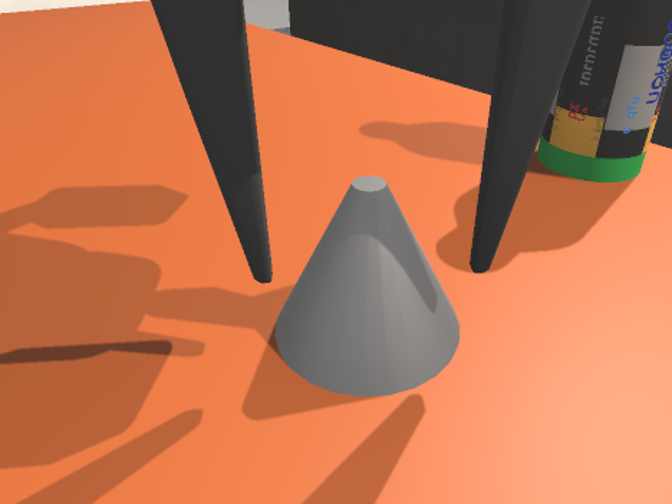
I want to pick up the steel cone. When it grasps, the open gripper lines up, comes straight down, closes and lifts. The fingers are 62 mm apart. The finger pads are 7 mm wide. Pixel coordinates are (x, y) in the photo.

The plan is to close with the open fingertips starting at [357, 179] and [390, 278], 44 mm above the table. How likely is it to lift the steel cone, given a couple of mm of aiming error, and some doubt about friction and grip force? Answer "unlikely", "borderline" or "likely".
borderline
